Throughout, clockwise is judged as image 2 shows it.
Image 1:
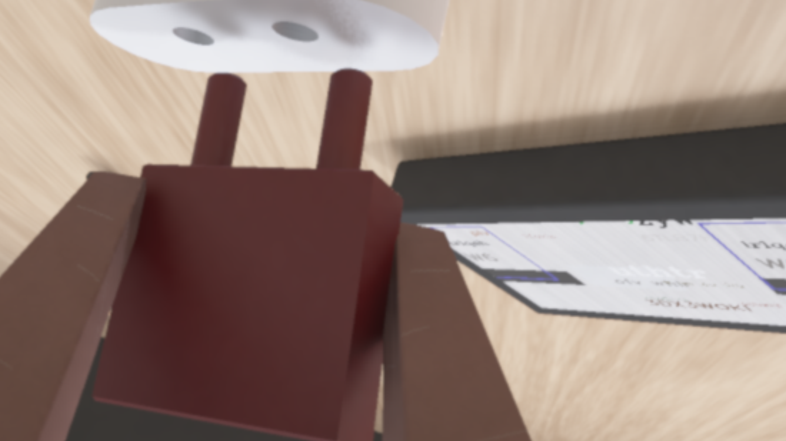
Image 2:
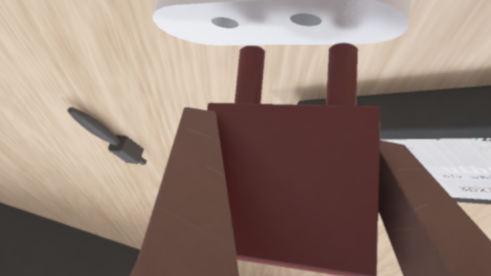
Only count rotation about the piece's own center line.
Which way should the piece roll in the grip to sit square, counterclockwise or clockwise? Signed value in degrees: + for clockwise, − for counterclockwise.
+28
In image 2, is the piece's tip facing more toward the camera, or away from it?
Away
